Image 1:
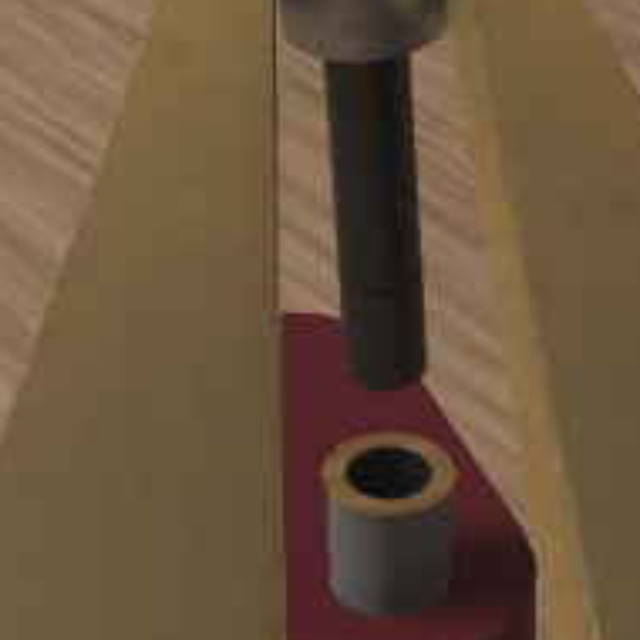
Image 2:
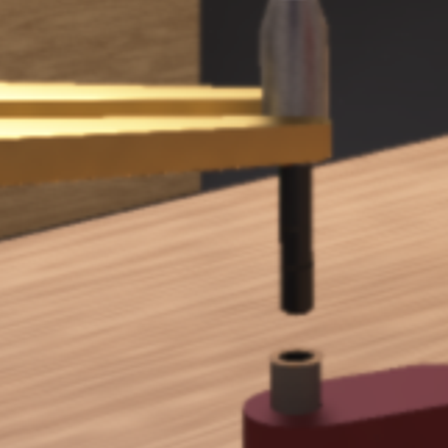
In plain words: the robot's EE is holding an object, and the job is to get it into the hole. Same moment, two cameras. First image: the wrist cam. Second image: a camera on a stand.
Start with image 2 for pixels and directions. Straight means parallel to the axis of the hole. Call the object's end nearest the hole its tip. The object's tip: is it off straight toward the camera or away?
Toward, by 2°.
